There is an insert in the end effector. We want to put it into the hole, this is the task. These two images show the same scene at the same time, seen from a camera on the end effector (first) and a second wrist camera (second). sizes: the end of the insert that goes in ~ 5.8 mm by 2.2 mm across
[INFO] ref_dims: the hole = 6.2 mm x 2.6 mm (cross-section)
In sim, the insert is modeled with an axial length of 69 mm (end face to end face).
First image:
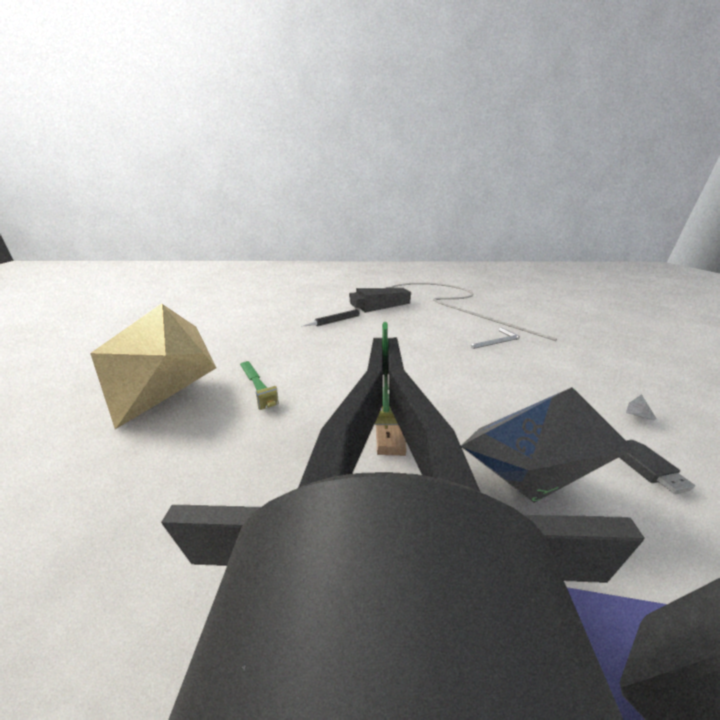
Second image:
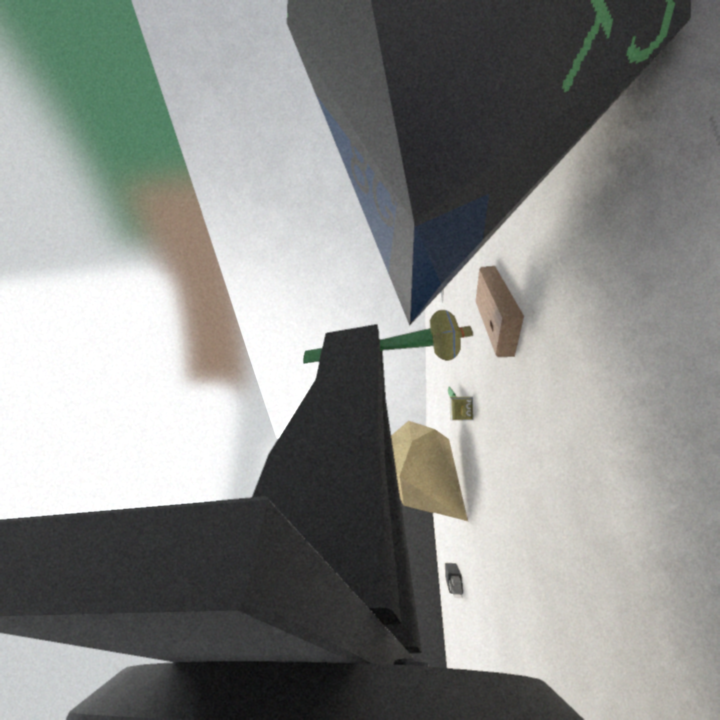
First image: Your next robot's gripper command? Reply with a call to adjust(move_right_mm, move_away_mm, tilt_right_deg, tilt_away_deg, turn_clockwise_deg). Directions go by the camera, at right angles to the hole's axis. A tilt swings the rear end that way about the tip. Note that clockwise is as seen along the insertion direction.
adjust(1.8, 0.3, 4, 5, -3)
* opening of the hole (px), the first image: (388, 434)
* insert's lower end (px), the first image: (386, 425)
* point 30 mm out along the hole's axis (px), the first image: (392, 395)
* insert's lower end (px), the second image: (471, 330)
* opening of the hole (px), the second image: (491, 325)
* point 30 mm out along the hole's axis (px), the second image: (412, 329)
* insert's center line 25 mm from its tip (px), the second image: (407, 340)
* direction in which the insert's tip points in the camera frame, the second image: [0.98, -0.15, -0.16]
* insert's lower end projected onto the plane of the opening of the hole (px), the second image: (491, 329)
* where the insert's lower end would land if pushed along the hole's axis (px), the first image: (385, 434)
